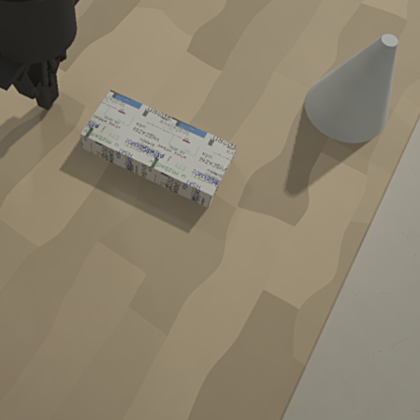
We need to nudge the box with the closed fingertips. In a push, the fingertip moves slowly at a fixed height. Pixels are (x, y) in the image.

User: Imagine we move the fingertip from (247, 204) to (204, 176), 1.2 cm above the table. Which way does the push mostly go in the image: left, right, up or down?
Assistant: left

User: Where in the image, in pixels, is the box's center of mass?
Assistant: (158, 147)

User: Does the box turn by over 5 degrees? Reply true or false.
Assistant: false
